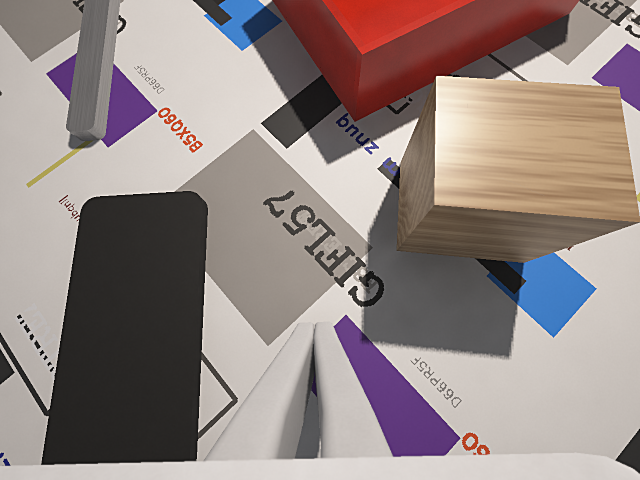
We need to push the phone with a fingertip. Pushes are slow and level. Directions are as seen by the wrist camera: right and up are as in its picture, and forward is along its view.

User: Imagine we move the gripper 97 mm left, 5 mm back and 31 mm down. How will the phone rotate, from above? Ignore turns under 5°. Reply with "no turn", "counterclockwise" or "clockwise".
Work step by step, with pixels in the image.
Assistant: The push goes from (315, 342) to (109, 412).
In the image, it goes mostly left.
The center of mass is at (134, 324).
The push's line passes below the center of mass.
Pushing left, below the center of mass, turns it clockwise.
Answer: clockwise

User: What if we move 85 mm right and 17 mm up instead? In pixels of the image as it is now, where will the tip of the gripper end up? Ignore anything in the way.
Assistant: (490, 306)

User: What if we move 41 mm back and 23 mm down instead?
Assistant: (313, 441)

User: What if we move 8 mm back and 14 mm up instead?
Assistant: (315, 317)
